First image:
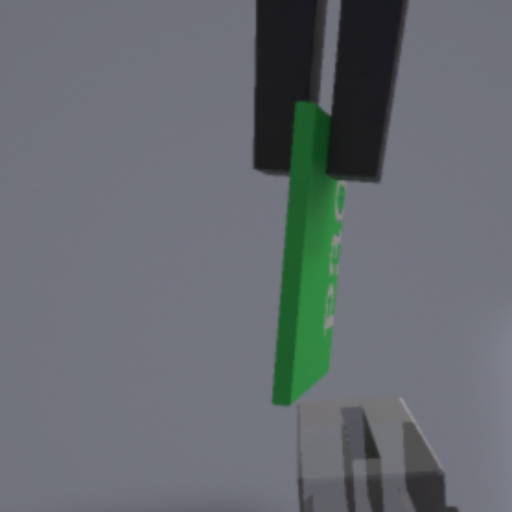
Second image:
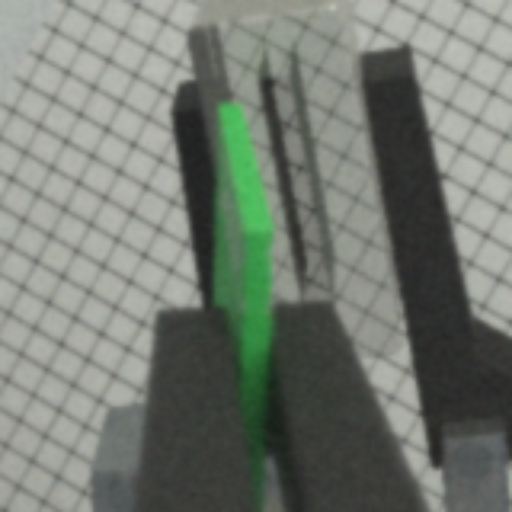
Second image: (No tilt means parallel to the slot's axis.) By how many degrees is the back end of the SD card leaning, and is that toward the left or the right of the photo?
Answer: 8°, toward the right.
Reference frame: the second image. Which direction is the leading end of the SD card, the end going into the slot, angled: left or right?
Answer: left
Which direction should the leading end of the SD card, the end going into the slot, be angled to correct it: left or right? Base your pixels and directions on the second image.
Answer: right
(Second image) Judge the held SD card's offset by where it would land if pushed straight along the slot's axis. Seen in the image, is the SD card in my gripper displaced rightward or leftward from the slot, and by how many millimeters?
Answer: Leftward, 6.1 mm
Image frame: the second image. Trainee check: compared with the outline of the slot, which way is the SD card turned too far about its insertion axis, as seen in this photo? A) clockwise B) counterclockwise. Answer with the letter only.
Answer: A
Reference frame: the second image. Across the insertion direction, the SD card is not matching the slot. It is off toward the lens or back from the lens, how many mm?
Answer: Back from the lens, 1.8 mm.
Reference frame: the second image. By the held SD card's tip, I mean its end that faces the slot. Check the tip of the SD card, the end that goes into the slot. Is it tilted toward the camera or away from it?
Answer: Away from it
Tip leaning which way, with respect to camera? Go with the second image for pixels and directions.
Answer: Away from the camera.
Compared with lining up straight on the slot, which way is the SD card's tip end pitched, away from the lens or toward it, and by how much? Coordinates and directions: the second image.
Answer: Away from the lens, 3°
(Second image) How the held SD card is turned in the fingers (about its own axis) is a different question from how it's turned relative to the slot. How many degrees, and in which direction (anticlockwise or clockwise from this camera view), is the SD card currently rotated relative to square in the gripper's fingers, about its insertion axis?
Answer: 4°, clockwise
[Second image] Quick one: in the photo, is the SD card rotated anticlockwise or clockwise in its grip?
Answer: It's rotated clockwise in its grip.
